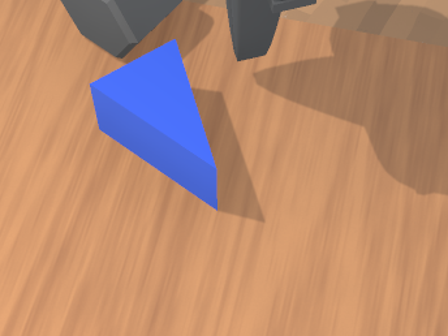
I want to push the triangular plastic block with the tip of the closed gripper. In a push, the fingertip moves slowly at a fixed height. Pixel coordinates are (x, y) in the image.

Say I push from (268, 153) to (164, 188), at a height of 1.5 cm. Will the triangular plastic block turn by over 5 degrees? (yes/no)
yes
